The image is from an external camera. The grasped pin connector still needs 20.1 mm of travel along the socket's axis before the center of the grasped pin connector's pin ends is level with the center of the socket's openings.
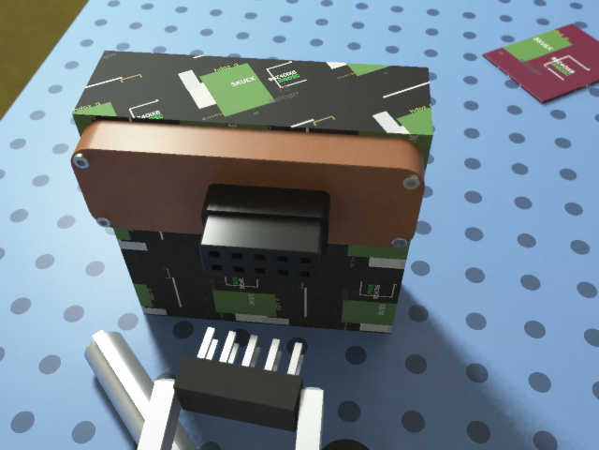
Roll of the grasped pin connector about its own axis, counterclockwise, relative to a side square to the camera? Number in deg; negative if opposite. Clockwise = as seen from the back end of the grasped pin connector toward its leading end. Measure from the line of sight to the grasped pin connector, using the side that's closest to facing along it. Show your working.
Across its leading end, its midline runs from [210, 335] to [303, 351]
Square to the camera, that would run from [210, 328] to [302, 357]
So it's rolled about 15° counterclockwise
Answer: 15

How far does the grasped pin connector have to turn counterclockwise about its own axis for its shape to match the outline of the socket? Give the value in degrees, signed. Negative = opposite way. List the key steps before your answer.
Across its leading end, its midline runs from [210, 335] to [303, 351]
Matched to the socket, that would run from [210, 333] to [303, 352]
So it's rolled about 3° counterclockwise
Answer: -3

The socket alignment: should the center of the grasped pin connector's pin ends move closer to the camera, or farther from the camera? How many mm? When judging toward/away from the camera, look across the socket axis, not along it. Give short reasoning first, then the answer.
Leading end at [256, 342], socket at [260, 265]
Gap along the axis ≈ 20.1 mm
Pushed straight in, it lands at [263, 296]
Its miss has a component of 30.1 px farther from the camera
Scale that way ≈ 1.56 px/mm
Offset = 30.1 / 1.56 = 19.3 mm
Answer: closer, 19.3 mm

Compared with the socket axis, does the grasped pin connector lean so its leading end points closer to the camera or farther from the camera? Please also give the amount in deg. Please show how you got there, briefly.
If it were straight, the grasped pin connector would be seen about 61° from end-on
It's seen about 62° from end-on
Its back end leans 62 - 61 = 1° farther from the camera, so its leading end points closer to the camera
Answer: closer, 1°
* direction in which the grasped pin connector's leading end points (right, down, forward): [0.22, -0.74, 0.63]
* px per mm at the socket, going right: 2.8
